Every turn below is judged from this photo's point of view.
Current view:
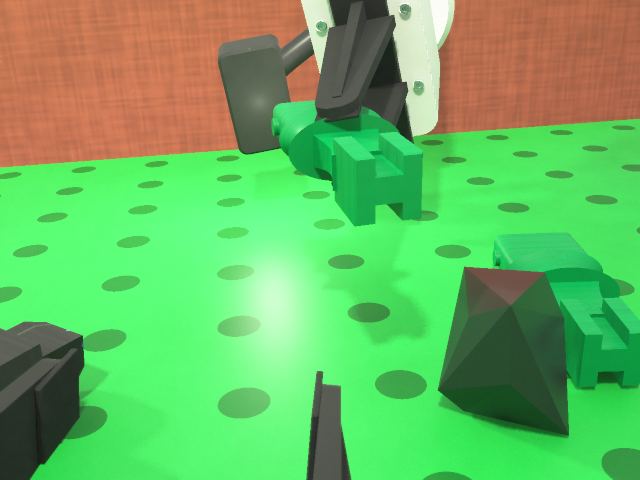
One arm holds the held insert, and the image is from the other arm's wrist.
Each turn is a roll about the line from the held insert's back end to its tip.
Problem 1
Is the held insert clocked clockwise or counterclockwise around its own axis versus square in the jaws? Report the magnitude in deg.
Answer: Clockwise, 14°
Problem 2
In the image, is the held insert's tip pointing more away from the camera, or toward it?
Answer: Toward
